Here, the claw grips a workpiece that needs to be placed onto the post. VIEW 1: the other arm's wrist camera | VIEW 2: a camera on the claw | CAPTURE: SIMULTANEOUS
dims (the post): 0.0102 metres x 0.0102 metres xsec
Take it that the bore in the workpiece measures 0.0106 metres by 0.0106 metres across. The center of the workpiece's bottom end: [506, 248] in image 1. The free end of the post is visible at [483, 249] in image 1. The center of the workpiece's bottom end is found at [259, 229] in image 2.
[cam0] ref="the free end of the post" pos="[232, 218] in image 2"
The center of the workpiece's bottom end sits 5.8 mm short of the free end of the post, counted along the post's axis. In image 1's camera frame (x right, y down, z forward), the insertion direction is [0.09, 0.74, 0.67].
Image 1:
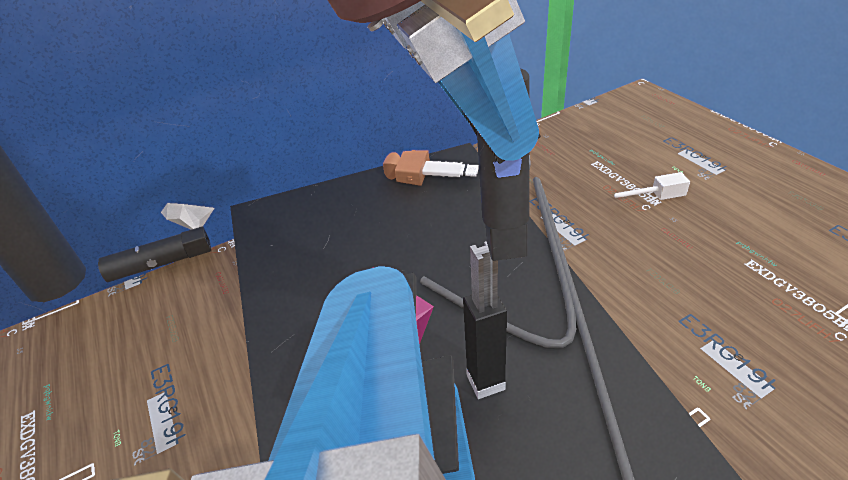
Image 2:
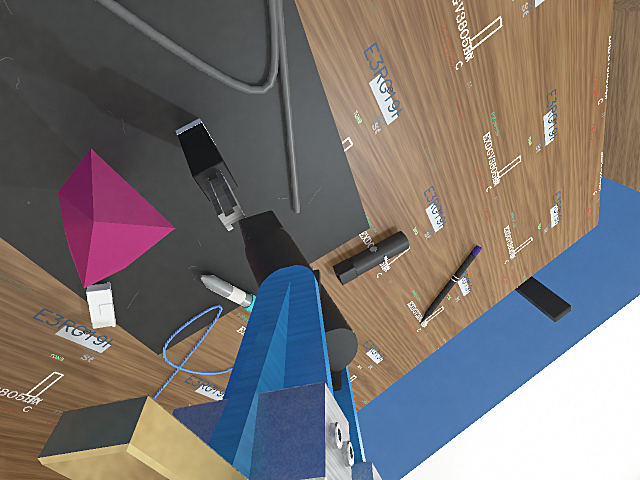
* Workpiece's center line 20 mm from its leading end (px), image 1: [505, 212]
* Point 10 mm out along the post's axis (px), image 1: [483, 234]
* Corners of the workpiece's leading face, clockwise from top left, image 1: [486, 240], [520, 235], [528, 256], [491, 261]
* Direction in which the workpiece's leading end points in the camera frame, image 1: [0.12, 0.80, 0.59]
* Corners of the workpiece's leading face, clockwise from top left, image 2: [237, 219], [272, 209], [279, 238], [246, 249]
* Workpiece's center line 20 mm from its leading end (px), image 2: [270, 250]
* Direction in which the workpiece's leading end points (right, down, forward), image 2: [-0.38, -0.47, 0.80]
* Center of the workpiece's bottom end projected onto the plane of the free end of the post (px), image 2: [255, 223]
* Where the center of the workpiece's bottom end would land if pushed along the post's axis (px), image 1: [506, 257]
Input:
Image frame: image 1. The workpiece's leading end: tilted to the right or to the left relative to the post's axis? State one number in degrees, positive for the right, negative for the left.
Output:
2.3
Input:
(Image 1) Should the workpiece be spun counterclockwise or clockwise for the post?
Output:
Counterclockwise
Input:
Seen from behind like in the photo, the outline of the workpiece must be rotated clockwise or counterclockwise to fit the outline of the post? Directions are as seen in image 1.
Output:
counterclockwise
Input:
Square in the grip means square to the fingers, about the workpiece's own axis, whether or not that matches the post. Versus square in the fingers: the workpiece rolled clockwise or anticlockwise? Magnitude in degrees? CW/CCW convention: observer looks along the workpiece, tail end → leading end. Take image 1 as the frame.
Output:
11.8° clockwise
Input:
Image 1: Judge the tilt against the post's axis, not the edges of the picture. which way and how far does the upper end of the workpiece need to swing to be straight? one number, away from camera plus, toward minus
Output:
-5.2°
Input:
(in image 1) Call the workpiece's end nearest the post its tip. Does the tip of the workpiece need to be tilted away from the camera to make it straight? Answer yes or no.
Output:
yes
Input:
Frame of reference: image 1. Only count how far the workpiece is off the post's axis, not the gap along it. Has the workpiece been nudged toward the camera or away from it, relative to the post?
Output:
Toward it
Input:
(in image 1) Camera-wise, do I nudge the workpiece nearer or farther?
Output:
farther
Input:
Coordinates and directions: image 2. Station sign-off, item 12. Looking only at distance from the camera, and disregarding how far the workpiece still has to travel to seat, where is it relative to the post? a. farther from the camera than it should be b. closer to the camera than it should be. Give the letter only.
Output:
a
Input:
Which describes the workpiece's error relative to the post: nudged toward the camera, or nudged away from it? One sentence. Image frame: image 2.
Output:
It's nudged away from the camera.
